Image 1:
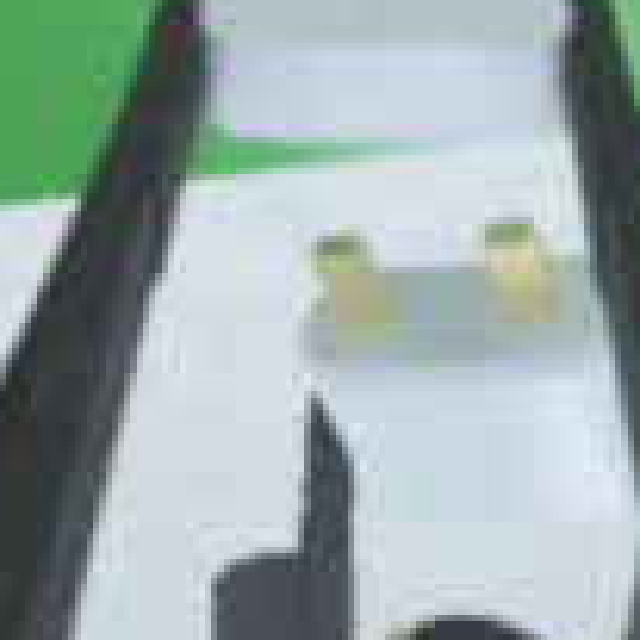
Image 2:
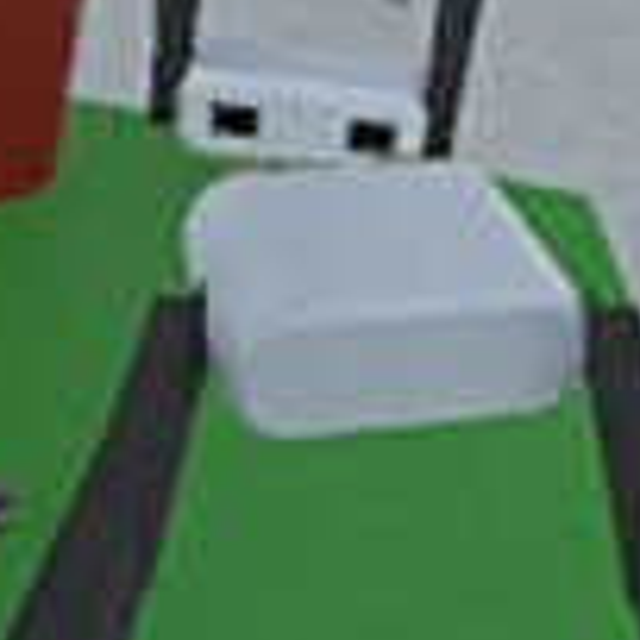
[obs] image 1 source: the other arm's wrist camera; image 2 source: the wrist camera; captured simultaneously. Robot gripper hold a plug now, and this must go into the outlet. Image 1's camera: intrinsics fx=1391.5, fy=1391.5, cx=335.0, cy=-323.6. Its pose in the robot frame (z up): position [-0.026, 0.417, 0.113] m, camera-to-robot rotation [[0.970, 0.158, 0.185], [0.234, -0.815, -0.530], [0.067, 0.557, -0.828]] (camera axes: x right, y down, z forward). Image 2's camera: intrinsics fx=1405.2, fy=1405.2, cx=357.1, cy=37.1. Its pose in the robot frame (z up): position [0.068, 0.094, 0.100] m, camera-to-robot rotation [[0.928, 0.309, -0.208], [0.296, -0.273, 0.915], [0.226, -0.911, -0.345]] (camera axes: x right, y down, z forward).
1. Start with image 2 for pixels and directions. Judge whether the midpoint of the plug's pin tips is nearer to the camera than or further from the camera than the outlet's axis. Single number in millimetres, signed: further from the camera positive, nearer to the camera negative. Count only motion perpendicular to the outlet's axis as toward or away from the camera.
-3
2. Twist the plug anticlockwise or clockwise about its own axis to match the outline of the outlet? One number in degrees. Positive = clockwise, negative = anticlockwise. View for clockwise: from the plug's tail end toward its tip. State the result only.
+4
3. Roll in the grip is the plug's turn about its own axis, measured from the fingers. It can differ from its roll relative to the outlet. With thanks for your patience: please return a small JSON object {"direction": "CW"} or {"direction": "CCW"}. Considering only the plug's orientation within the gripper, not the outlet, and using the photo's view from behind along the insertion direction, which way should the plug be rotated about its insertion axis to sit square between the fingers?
{"direction": "CCW"}
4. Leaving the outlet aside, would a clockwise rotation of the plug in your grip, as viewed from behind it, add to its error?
Yes
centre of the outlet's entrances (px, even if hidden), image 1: (389, 100)
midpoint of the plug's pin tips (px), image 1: (419, 238)
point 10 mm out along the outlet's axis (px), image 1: (390, 156)
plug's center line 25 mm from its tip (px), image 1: (470, 354)
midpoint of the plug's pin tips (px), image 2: (318, 169)
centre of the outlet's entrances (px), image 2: (303, 129)
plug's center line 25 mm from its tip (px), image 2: (359, 252)
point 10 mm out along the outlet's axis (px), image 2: (298, 154)
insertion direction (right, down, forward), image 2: [0.04, -0.32, 0.94]
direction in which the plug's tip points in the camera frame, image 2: [-0.24, -0.34, 0.91]
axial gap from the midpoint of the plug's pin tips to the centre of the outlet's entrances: 21 mm
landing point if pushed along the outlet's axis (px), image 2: (328, 113)
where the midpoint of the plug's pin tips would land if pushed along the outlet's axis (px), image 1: (421, 123)
